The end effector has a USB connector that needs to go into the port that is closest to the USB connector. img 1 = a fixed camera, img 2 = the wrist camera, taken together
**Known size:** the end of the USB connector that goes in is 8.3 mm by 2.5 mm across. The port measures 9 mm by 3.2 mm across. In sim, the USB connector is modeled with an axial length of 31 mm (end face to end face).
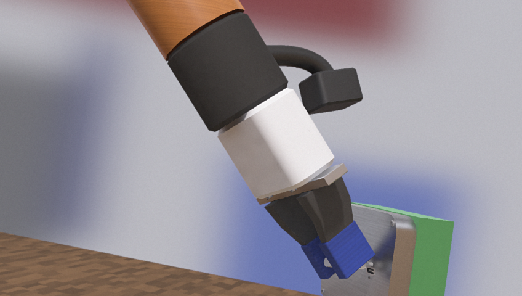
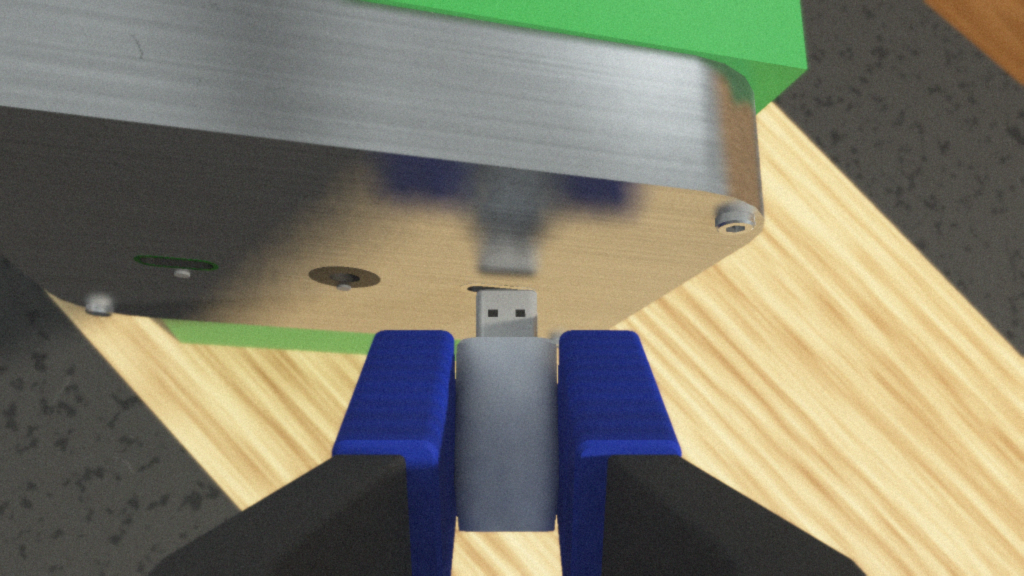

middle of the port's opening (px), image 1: (370, 270)
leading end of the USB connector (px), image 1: (369, 264)
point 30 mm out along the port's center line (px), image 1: (330, 267)
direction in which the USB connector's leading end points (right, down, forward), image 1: [0.91, 0.13, 0.39]
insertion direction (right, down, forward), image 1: [0.92, 0.14, 0.37]
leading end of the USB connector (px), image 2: (506, 291)
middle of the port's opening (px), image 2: (498, 290)
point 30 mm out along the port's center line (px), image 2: (493, 511)
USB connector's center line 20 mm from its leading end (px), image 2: (506, 440)
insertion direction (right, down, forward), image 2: [0.02, -0.96, 0.30]
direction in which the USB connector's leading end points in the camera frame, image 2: [0.00, -0.96, 0.29]
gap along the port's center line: 1 mm
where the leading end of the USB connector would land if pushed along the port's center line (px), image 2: (506, 282)
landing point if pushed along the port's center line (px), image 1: (371, 264)

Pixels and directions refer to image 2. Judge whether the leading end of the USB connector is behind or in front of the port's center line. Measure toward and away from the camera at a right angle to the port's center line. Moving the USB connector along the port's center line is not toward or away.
in front

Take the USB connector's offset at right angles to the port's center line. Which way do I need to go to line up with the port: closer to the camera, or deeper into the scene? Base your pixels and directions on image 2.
Deeper into the scene.

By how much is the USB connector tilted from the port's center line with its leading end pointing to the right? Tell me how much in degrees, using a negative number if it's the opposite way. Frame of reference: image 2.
-1

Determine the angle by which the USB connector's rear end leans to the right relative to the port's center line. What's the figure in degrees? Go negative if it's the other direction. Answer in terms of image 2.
1

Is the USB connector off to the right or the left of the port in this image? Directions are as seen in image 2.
The right

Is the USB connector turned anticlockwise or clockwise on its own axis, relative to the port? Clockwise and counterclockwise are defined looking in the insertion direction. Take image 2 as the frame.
anticlockwise
